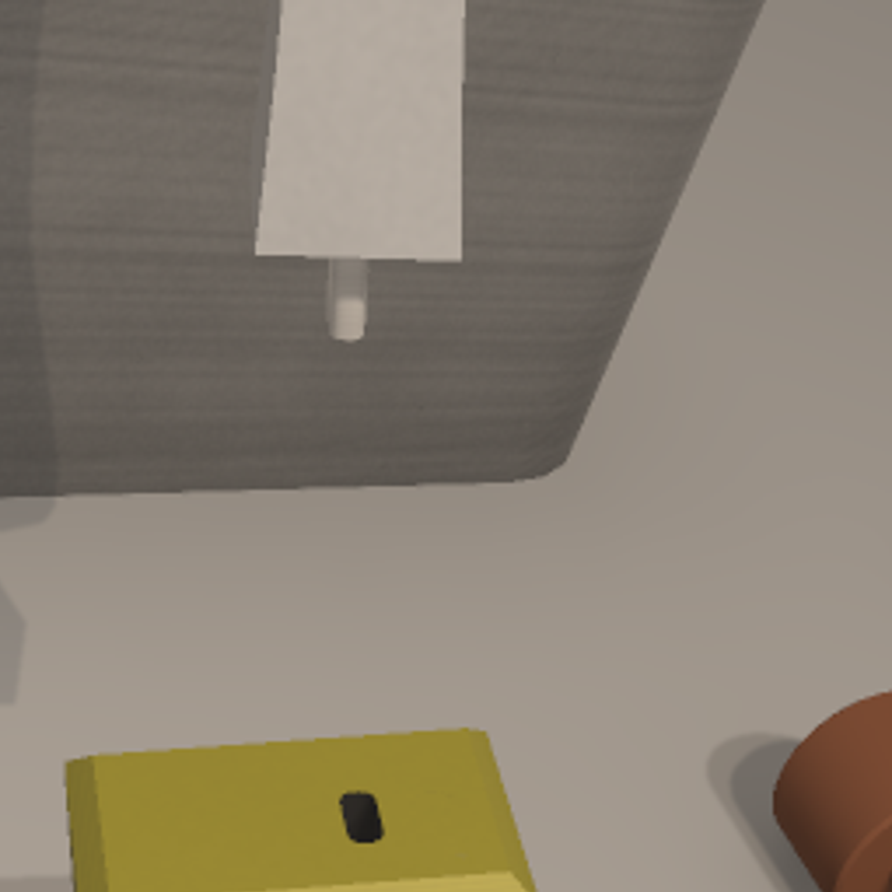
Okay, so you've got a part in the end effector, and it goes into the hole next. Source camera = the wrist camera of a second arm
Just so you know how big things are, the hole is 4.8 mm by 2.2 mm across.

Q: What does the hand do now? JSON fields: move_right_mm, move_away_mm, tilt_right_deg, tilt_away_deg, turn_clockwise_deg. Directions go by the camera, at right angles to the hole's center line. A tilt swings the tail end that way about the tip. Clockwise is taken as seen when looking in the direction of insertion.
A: {"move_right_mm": 2.0, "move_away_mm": -10.8, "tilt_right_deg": -2, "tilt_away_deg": -4, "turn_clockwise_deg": -6}
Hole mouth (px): (361, 816)
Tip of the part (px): (344, 323)
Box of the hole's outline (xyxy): [339, 791, 384, 843]
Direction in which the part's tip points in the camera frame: [-0.05, 0.76, 0.65]
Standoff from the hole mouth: 25.8 mm
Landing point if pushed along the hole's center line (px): (333, 705)
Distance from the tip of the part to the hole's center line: 11.0 mm
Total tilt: 4.8°
